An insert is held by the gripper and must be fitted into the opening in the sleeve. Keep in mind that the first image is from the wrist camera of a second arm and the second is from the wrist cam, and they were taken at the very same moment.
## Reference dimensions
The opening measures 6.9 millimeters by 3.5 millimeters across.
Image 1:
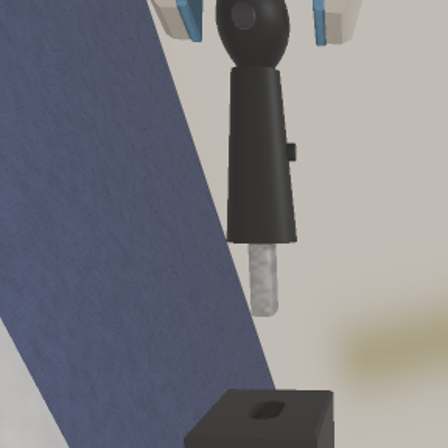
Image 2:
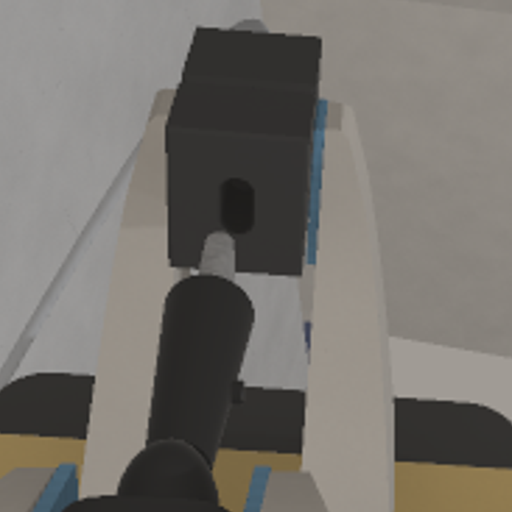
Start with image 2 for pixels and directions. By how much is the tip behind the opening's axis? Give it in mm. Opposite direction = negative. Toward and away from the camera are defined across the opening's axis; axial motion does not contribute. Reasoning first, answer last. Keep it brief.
Image 2: tip at (220, 256), opening at (236, 207)
Image 1: tip at (265, 312), opening at (266, 409)
Let g be the gap along the axis, d the offset away from image 2's camera, and s the offset to the right in image 2
s ≈ -0.5 mm
In image 2 it looks 4.8 mm out along the axis: 0.58 g + 0.81 d = 4.8
In image 1 it looks 11.3 mm out along the axis: 0.95 g - 0.29 d - 0.11 s = 11.3
Solving: g = 11.2 mm, d = -2.1 mm
Answer: -2.1
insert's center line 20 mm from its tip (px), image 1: (257, 131)
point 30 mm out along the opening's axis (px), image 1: (255, 140)
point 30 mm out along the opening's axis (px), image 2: (194, 418)
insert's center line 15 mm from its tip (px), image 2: (198, 366)
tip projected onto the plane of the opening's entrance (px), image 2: (234, 189)
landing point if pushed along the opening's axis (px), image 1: (268, 403)
